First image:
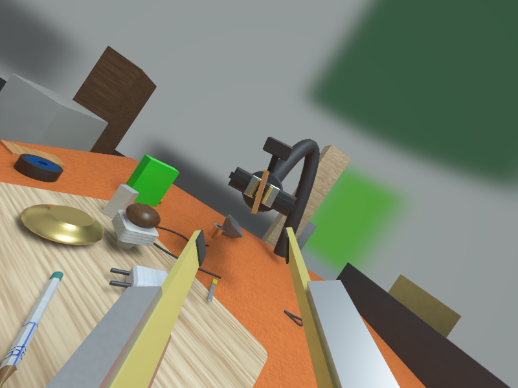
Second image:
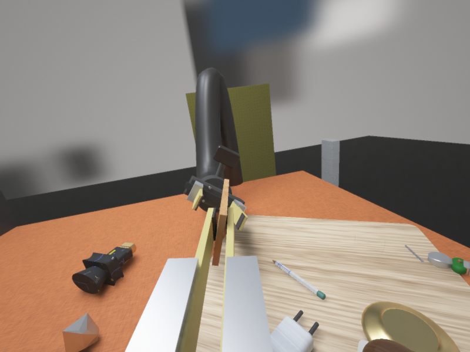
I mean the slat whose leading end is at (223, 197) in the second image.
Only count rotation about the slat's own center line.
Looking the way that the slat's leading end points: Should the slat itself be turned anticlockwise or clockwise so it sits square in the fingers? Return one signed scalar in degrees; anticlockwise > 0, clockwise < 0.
+11
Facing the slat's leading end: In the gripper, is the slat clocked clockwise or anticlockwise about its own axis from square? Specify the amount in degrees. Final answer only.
anticlockwise, 11°
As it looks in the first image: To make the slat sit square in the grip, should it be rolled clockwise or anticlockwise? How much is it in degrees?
clockwise, 11°
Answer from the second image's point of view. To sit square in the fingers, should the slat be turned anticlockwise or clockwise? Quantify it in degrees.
anticlockwise, 11°
